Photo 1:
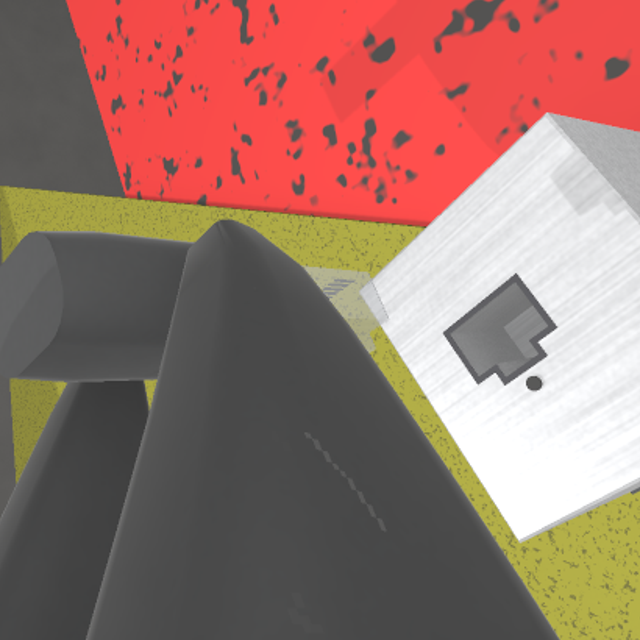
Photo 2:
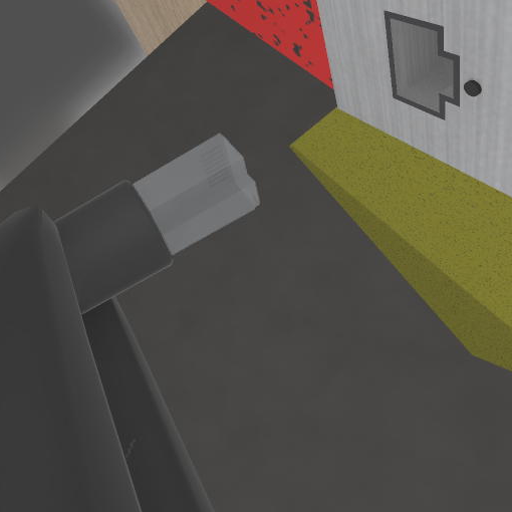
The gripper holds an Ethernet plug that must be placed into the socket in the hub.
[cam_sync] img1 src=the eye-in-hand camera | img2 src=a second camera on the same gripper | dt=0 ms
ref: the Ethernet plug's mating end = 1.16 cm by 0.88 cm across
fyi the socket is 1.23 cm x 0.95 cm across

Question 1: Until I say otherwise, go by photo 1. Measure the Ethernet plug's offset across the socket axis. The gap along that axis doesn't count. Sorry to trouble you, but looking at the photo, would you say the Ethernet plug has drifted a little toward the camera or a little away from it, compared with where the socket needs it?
away

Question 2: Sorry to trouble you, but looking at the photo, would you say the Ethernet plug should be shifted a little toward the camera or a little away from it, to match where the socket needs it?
toward

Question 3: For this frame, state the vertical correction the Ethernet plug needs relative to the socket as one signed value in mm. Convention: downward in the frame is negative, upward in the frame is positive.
-3.7 mm

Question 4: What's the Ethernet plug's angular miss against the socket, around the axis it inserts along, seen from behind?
7 degrees clockwise

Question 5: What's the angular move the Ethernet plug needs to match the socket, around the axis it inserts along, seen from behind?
7 degrees counterclockwise

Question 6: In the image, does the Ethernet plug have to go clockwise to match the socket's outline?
No.

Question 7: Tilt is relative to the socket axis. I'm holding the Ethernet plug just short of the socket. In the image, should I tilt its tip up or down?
Up

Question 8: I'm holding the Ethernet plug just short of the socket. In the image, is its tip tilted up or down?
Down

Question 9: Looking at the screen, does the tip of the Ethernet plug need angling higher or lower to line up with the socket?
Higher
